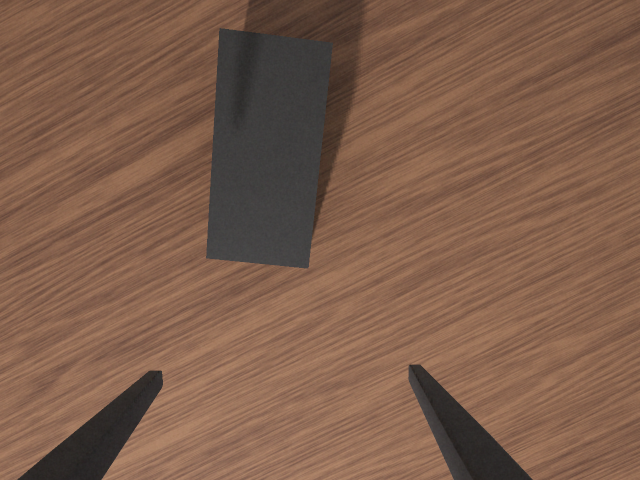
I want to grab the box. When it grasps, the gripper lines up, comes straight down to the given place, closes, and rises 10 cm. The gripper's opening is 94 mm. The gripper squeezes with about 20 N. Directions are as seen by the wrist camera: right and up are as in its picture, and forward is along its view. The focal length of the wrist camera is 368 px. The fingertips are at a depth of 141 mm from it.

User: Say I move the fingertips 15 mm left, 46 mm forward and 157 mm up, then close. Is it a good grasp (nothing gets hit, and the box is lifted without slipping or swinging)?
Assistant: No.

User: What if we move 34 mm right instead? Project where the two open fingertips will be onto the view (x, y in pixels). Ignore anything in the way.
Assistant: (251, 377) and (496, 371)

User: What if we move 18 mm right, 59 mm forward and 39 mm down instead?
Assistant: (241, 409) and (414, 404)

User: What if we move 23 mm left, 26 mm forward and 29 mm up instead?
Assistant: (134, 291) and (343, 287)

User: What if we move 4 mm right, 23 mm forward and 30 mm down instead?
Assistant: (193, 425) and (404, 419)

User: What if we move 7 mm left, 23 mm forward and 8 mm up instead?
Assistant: (168, 341) and (380, 336)

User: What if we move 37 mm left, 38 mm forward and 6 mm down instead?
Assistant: (120, 359) and (314, 355)
